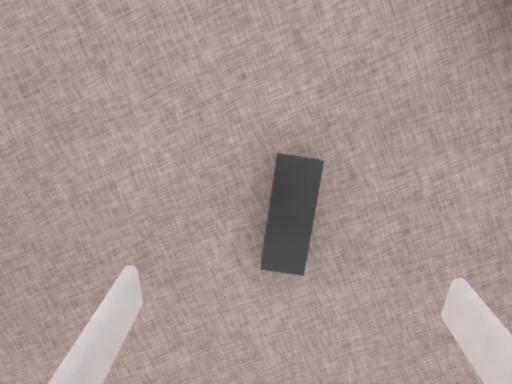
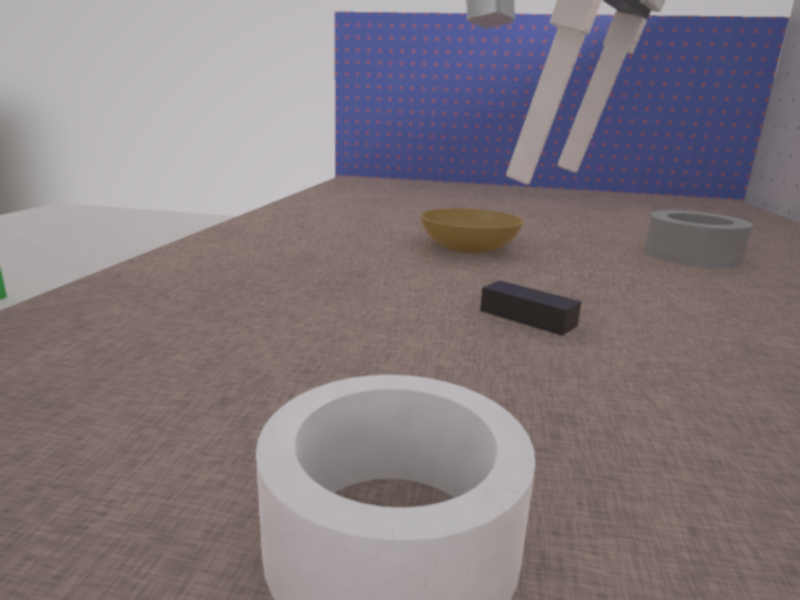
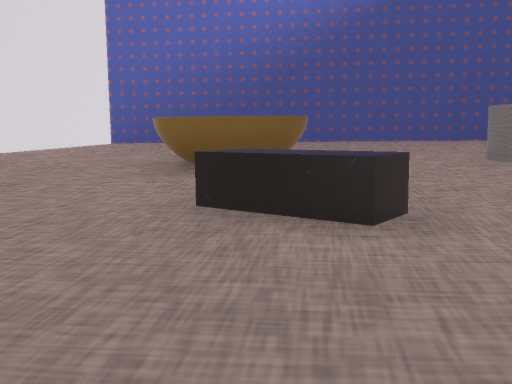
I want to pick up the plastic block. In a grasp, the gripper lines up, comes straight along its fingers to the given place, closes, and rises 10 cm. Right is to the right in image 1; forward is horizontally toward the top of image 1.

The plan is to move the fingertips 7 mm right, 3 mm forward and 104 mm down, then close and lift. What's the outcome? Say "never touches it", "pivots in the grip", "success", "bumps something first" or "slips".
success

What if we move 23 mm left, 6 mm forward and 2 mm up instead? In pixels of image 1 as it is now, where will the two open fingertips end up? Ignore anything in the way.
(70, 270) and (376, 282)

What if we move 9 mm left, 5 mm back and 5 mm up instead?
(110, 305) and (423, 318)

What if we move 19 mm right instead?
(196, 285) and (502, 297)

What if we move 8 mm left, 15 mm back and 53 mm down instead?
(168, 266) and (368, 273)

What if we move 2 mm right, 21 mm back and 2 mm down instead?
(153, 337) and (441, 350)

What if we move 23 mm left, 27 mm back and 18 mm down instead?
(107, 326) and (356, 337)
